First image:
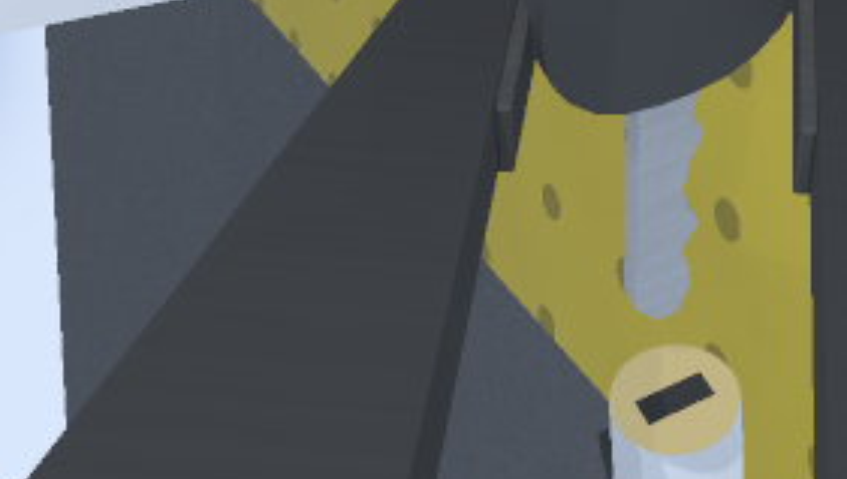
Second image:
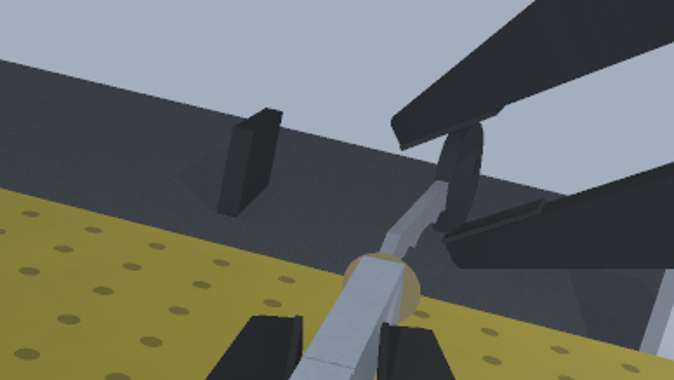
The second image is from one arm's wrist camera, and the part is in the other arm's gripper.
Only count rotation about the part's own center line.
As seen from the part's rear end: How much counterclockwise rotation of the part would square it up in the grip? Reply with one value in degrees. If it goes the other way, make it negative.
-31

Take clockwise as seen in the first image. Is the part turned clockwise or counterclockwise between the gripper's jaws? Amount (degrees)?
31° counterclockwise

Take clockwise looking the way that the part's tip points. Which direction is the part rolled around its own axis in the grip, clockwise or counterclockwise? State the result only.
Counterclockwise
